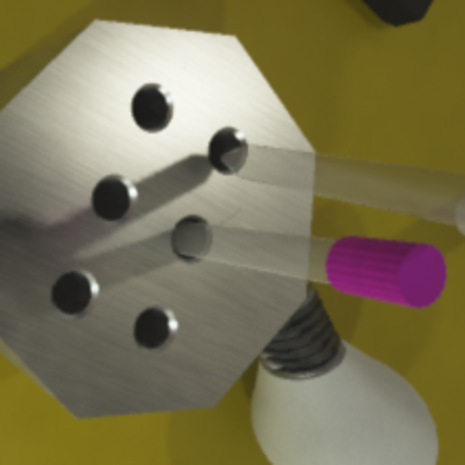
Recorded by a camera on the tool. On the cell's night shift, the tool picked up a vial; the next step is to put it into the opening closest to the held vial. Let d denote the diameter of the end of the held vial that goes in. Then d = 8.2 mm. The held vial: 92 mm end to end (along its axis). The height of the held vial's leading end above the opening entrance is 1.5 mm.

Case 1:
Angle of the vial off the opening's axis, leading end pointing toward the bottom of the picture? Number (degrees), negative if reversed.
-9.4
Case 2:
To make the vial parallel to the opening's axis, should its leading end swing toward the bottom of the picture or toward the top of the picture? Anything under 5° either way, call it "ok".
down
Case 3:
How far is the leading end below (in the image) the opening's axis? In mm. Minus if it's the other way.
1.7
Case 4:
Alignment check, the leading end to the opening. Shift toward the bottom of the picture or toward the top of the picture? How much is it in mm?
up, 1.7 mm
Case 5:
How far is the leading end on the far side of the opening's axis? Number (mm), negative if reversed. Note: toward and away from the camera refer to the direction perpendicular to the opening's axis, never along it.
-2.4
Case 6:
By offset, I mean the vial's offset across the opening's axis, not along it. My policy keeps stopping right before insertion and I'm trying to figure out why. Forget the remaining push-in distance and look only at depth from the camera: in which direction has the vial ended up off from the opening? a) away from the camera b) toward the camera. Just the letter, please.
b
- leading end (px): (224, 157)
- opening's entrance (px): (228, 150)
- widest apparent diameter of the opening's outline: 41 px
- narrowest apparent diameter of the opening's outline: 34 px
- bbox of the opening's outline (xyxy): [210, 130, 245, 171]
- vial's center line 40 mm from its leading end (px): (391, 187)
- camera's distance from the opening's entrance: 15.5 cm
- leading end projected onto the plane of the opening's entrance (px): (220, 157)
